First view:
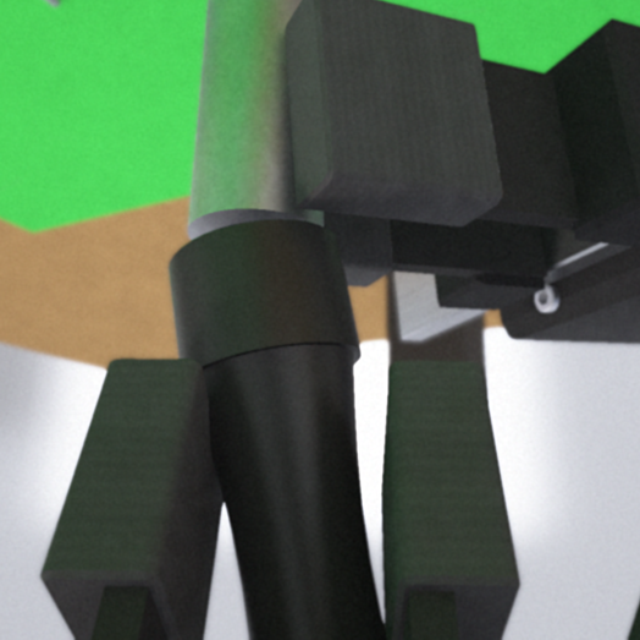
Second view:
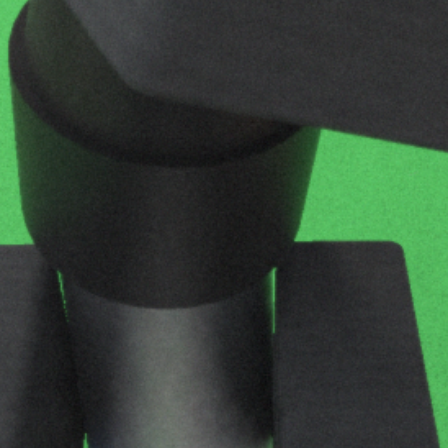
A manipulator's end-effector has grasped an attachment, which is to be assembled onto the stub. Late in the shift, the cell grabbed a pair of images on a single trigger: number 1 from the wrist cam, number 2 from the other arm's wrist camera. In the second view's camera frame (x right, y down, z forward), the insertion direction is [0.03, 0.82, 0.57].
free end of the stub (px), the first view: x=255, y=237
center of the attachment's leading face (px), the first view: x=254, y=257
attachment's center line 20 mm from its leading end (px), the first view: x=281, y=419
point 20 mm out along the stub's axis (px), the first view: x=247, y=399
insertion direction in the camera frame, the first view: [0.01, -0.94, 0.35]
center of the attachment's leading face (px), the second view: x=163, y=191
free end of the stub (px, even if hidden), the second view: x=164, y=219
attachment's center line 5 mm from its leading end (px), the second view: x=166, y=146
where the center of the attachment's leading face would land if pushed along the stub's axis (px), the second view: x=165, y=219
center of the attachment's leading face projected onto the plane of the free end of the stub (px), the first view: x=255, y=236

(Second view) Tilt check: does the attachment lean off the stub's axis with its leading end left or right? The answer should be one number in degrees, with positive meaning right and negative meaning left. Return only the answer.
-5

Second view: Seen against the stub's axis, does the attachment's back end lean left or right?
right

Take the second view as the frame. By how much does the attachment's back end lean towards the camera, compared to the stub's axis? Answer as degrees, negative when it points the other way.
10

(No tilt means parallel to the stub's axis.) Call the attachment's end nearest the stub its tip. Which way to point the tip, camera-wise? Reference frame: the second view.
Toward the camera.

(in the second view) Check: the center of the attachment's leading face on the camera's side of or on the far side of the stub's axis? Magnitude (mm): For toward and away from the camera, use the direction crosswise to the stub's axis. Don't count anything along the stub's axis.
0.0 mm

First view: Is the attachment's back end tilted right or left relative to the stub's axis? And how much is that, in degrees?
11° right

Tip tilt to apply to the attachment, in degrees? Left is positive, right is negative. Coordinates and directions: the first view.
-11°
